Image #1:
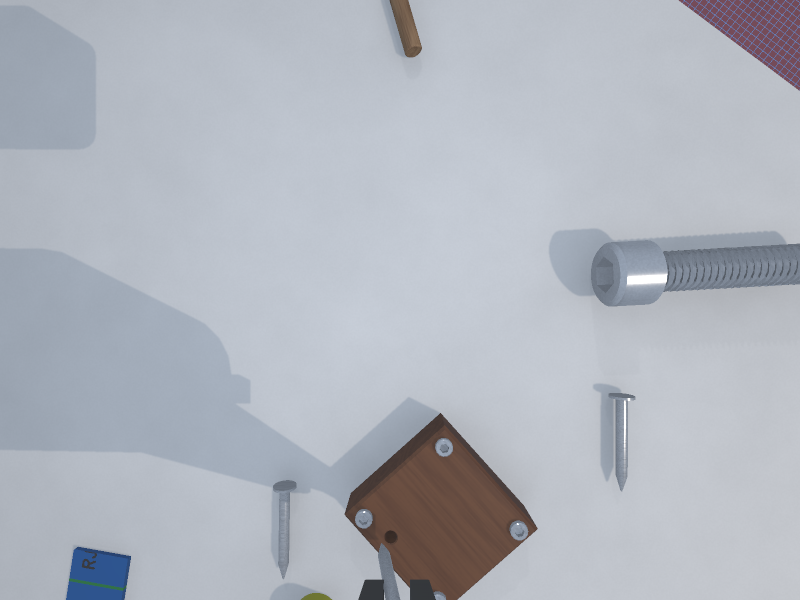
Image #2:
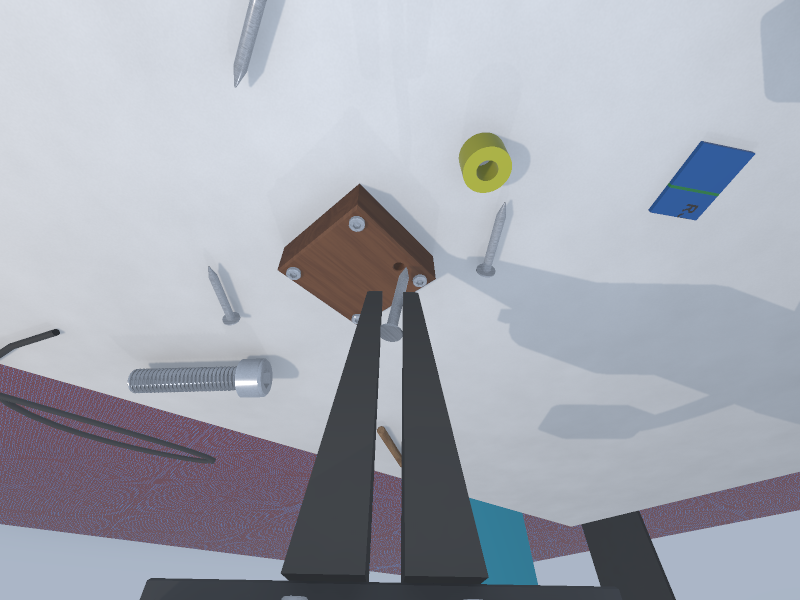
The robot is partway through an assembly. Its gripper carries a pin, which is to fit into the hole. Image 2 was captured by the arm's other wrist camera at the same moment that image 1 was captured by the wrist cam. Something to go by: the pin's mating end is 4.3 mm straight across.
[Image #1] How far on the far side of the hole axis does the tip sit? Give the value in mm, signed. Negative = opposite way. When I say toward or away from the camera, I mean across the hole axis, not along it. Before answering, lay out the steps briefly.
Image #1: tip at [381, 543], hole at [390, 537]
Image #2: tip at [406, 267], hole at [398, 267]
Let g be the gap along the axis, d the offset away from image #1's camera, and s the offset to the right in image #1
s ≈ -3.1 mm
In image #1 it looks 2.3 mm out along the axis: 0.52 g + 0.85 d + 0.02 s = 2.3
In image #2 it looks 0.3 mm out along the axis: 0.65 g - 0.75 d - 0.1 s = 0.3
Solving: g = 1.9 mm, d = 1.6 mm
So: 1.6
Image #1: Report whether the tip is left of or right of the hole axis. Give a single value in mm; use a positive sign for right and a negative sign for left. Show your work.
Tip at [381, 543], hole at [390, 537]
Gap along the axis ≈ 1.9 mm
Pushed straight in, it lands at [382, 540]
Its miss has a component of 8.2 px left
Scale that way ≈ 2.64 px/mm
Offset = 8.2 / 2.64 = 3.1 mm
So: -3.1
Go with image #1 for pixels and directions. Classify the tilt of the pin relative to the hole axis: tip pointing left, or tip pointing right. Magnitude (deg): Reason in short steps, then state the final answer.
Tip at [381, 543]
20 mm back along its center line: [389, 581]
If it were straight, that would be at [377, 582]
The difference has a component of 11.6 px right
At about 3.11 px/mm, that's 11.6 / 3.11 = 3.7 mm
Its rear end leans asin(3.7 / 20) = 11° that way, so its tip points left
So: Left, 11 degrees
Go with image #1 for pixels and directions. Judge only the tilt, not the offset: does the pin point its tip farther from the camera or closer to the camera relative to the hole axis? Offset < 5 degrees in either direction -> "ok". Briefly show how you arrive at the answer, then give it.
Tip at [381, 543]
20 mm back along its center line: [389, 581]
If it were straight, that would be at [377, 582]
The difference has a component of 1.3 px closer to the camera
At about 3.09 px/mm, that's 1.3 / 3.09 = 0.4 mm
Its rear end leans asin(0.4 / 20) = 1° that way, so its tip points farther from the camera
So: ok
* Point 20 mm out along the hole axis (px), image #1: [387, 574]
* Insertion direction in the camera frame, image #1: [0.02, 0.00, 1.00]
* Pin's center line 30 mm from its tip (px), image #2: [394, 316]
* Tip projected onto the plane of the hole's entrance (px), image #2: [406, 265]
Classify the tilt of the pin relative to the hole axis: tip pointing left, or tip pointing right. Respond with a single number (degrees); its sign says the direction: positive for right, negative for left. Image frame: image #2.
11
